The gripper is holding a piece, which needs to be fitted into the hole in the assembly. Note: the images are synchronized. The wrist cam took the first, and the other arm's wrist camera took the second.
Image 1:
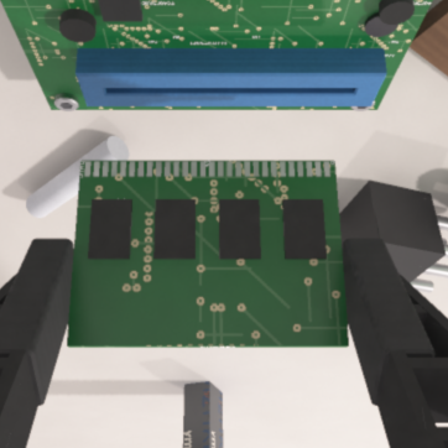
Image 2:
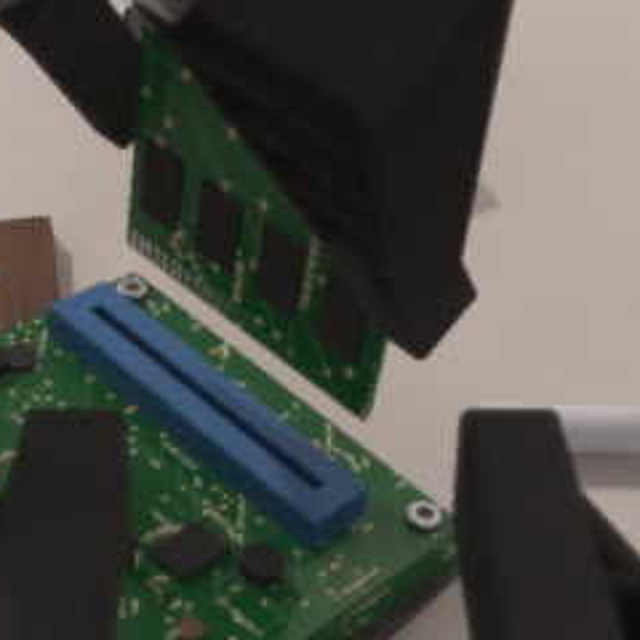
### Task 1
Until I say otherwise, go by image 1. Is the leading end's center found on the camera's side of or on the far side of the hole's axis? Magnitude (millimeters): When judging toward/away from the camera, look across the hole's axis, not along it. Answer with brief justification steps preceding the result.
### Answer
Image 1: leading end at [207, 161], hole at [230, 91]
Image 2: leading end at [241, 326], hole at [201, 391]
Let g be the gap along the axis, d the offset away from image 1's camera, and s the offset to the right in image 1
s ≈ -5.3 mm
In image 1 it looks 15.3 mm out along the axis: 0.84 g + 0.55 d + 0.01 s = 15.3
In image 2 it looks 5.1 mm across the axis (right is positive): 0.66 d - 0.75 s = 5.1
Solving: g = 17.2 mm, d = 1.7 mm
Answer: 1.7 mm to the far side
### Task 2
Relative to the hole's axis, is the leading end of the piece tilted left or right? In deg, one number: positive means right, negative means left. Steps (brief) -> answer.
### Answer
Leading end at [207, 161]
30 mm back along its center line: [207, 289]
If it were straight, that would be at [207, 289]
The difference has a component of 0.0 px left
At about 4.72 px/mm, that's 0.0 / 4.72 = 0.0 mm
Its tail end leans asin(0.0 / 30) = 0° that way
Answer: 0
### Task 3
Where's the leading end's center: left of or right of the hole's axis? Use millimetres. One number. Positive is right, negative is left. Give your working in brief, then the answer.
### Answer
Leading end at [207, 161], hole at [230, 91]
Gap along the axis ≈ 17.2 mm
Pushed straight in, it lands at [207, 96]
Its miss has a component of 22.3 px left
Scale that way ≈ 4.24 px/mm
Offset = 22.3 / 4.24 = 5.3 mm
Answer: -5.3
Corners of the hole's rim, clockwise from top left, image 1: [104, 88], [355, 88], [353, 94], [106, 94]
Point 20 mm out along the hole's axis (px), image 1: [231, 169]
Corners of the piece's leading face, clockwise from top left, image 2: [129, 246], [136, 243], [365, 416], [358, 420]
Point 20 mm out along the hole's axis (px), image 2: [213, 301]
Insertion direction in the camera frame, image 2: [-0.14, 0.73, 0.66]
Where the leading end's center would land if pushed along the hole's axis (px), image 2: [229, 403]
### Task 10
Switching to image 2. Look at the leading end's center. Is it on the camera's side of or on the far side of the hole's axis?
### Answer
Camera's side
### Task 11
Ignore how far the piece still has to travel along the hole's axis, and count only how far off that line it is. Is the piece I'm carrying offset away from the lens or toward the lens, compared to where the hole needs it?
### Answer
It's offset toward the lens.
